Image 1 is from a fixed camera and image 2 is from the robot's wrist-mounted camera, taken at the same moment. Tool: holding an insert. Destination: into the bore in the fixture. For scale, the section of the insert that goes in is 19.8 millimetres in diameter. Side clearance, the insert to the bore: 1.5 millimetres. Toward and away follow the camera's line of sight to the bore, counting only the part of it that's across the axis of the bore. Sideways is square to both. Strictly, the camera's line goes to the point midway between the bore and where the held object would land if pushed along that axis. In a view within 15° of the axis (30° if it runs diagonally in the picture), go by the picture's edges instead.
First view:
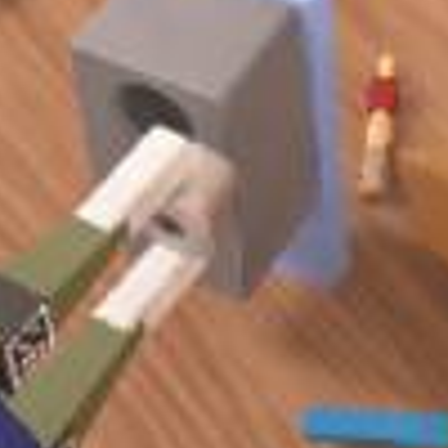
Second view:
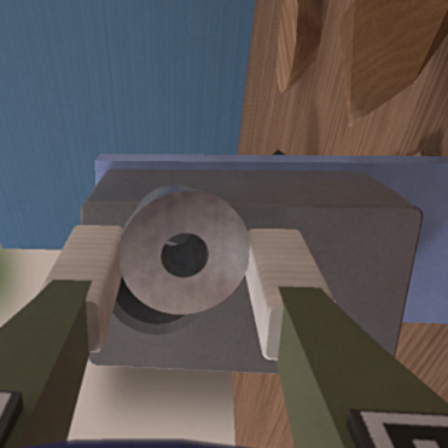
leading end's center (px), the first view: (208, 167)
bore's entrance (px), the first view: (153, 122)
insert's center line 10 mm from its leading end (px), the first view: (187, 197)
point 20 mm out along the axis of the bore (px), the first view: (111, 174)
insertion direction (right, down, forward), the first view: [0.49, -0.63, 0.61]
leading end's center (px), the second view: (173, 225)
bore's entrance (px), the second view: (154, 288)
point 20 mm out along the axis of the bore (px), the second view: (149, 326)
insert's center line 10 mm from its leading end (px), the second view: (179, 240)
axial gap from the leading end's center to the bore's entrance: 4 mm
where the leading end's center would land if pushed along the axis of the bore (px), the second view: (174, 221)
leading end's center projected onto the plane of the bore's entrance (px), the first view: (215, 158)
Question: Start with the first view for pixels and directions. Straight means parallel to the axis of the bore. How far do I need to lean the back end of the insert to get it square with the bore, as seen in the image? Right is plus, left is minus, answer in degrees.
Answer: -4°
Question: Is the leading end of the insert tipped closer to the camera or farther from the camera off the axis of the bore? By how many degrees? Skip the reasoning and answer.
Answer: 7 deg closer
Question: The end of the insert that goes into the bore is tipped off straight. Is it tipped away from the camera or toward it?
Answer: toward
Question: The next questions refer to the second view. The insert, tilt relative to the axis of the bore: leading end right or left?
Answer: left
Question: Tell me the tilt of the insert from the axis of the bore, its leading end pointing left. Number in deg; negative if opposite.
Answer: 8
